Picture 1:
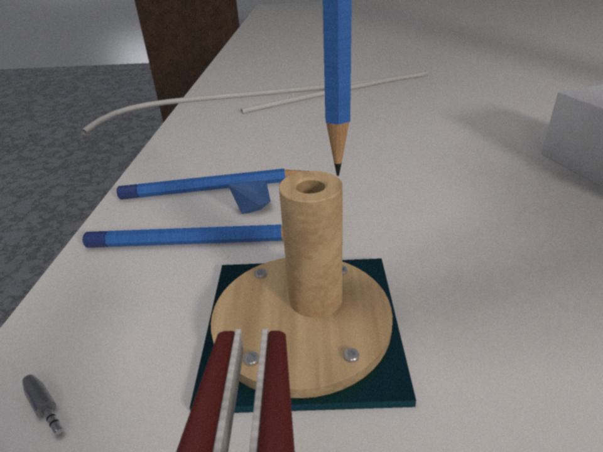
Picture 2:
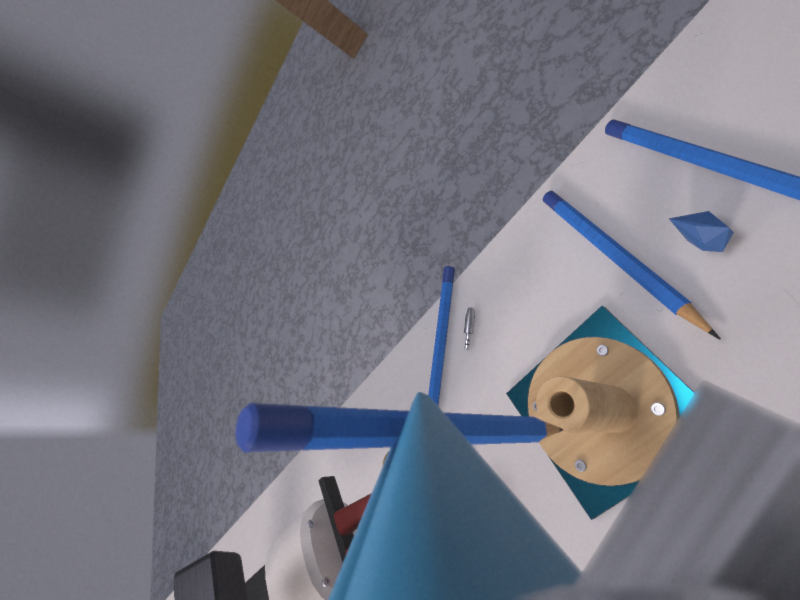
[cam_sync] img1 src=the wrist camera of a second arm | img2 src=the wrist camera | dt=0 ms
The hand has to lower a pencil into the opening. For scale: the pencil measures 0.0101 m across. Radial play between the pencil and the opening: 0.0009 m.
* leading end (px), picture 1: [337, 175]
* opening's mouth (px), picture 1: [310, 185]
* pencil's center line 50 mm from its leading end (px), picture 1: [337, 39]
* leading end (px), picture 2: [562, 429]
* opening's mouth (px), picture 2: [561, 403]
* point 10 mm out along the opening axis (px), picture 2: [550, 402]
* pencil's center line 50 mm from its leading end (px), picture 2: [498, 429]
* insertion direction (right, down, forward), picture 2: [0.73, 0.21, 0.65]
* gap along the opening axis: 6.3 mm
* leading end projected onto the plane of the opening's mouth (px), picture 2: [568, 429]
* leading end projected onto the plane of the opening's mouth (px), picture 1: [338, 189]

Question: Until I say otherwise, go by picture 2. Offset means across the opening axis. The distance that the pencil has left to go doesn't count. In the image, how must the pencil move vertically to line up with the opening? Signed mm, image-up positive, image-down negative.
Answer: +11.4 mm

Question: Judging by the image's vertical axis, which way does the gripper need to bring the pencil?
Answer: Up

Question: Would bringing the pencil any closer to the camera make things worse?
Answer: Yes
